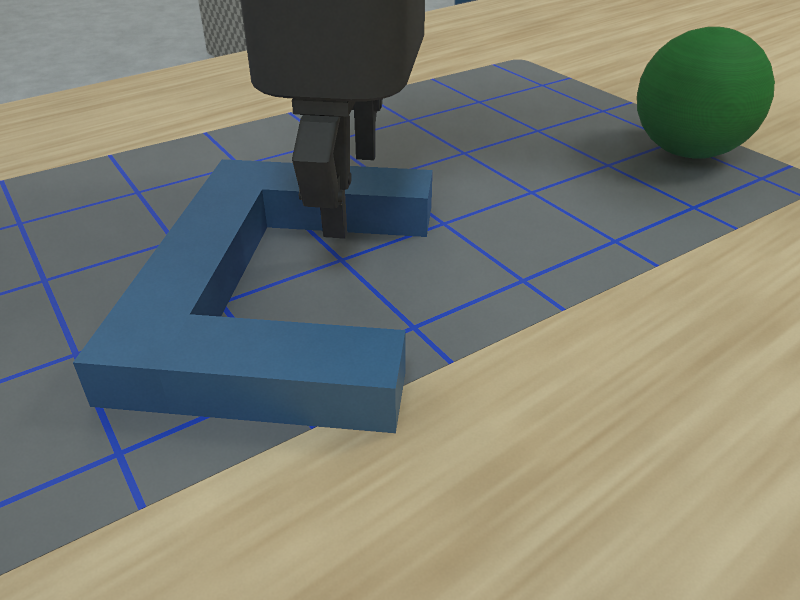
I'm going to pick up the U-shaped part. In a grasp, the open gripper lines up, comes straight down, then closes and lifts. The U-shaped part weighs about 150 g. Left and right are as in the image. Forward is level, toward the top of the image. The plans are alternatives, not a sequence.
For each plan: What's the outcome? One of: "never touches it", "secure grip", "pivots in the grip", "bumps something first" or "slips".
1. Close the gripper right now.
secure grip
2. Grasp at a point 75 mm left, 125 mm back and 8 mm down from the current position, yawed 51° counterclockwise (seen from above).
slips
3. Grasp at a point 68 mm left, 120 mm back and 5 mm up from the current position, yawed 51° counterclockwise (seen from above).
slips
